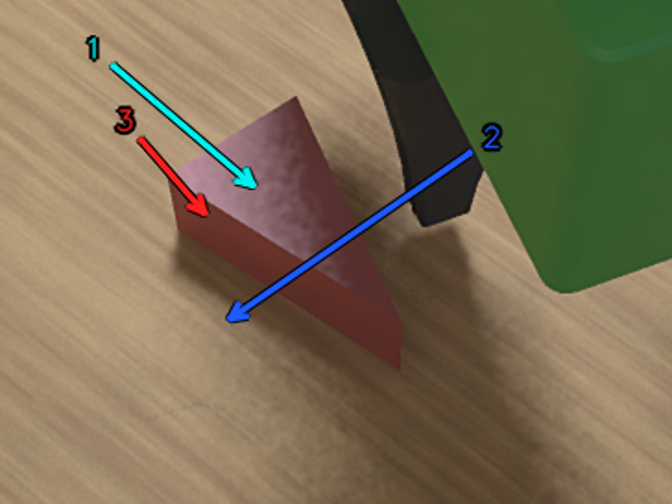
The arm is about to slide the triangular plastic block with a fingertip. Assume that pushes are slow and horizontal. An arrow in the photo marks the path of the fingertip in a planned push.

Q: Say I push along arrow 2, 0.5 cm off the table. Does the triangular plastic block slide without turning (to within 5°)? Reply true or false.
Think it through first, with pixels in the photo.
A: The push goes from [469, 153] to [230, 318].
In the photo, it goes mostly left.
The center of mass is at [289, 221]. Projected to the push's height, it's at [290, 236].
The push's line passes below the center of mass.
Pushing left, below the center of mass, turns it clockwise.
Answer: false
